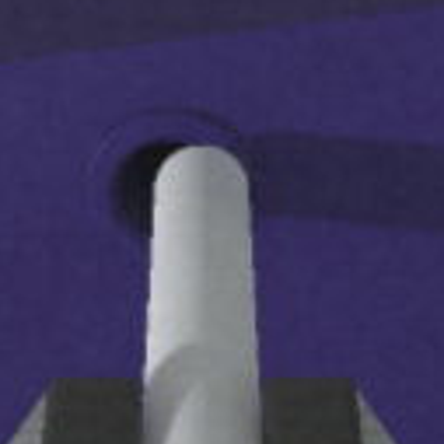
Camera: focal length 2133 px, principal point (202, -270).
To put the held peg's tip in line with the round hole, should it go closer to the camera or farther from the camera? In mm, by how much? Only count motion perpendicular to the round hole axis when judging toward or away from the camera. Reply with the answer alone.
farther, 2 mm

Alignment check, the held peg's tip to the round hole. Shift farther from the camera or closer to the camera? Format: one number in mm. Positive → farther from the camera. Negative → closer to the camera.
2

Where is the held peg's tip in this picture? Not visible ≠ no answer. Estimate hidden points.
(202, 189)

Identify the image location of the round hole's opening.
(170, 194)

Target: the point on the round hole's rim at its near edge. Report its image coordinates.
(170, 144)

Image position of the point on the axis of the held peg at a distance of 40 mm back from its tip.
(202, 430)

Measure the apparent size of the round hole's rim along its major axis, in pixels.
104 px

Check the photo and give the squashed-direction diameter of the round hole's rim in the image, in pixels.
97 px

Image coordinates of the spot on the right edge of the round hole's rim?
(222, 195)

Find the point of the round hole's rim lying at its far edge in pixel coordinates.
(169, 242)

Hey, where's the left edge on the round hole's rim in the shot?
(118, 193)

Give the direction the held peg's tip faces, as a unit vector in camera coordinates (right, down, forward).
[0.00, -0.18, 0.98]

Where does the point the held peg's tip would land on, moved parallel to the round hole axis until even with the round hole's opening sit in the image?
(202, 170)
